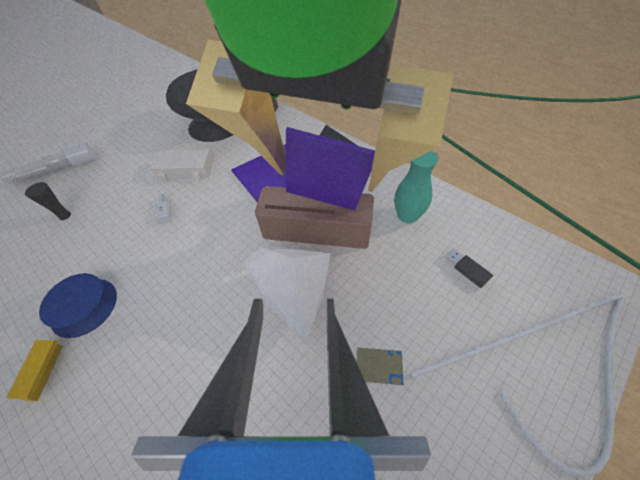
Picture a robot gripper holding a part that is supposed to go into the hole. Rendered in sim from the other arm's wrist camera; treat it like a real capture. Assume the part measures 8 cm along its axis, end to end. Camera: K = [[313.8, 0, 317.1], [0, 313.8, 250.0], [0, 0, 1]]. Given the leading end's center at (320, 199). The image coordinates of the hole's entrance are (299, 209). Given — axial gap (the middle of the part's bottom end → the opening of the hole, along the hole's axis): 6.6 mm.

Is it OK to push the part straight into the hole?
No. Tilt the part's tail end 6 degrees left and 15 degrees to the far side, pivoting on its leading end. Twist it 5 degrees counterclockwise, as seen from its tail end. Move the part 21 mm left and 3 mm to the near side. Then push it straight in.
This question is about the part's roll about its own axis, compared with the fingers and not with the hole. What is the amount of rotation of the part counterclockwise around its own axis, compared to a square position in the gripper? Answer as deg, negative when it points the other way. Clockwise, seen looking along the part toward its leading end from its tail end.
0
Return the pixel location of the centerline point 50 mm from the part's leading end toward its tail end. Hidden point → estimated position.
(327, 167)
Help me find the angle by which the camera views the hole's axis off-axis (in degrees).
42 degrees
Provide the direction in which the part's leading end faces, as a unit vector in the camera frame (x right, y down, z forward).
[-0.09, 0.34, 0.94]
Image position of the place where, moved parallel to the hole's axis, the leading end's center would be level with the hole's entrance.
(321, 204)
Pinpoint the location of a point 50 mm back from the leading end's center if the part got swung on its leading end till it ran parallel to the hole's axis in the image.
(318, 155)
